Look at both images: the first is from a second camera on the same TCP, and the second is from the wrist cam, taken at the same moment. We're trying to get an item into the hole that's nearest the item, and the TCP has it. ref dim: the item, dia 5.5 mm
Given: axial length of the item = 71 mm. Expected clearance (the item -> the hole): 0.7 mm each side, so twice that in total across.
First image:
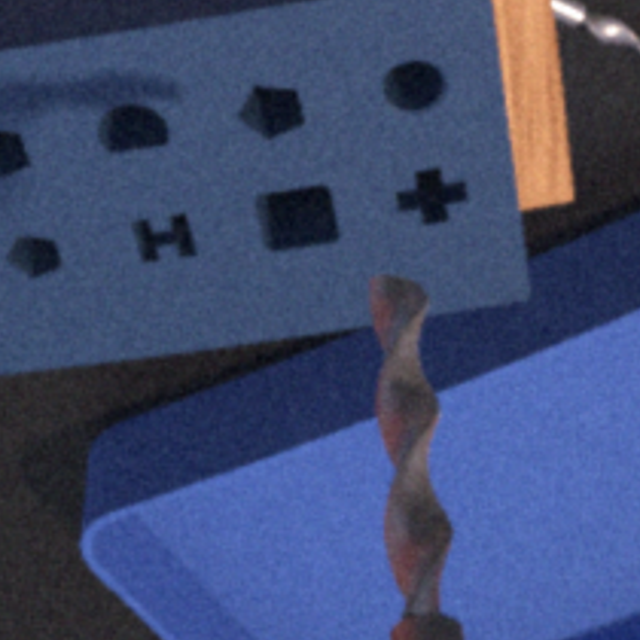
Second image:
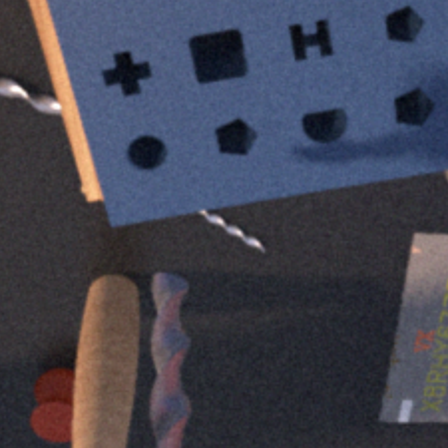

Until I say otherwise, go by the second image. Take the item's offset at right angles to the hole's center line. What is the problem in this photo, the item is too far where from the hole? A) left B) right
B

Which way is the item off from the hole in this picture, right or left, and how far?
Right, 5 mm

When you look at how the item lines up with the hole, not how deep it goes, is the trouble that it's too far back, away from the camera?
Yes
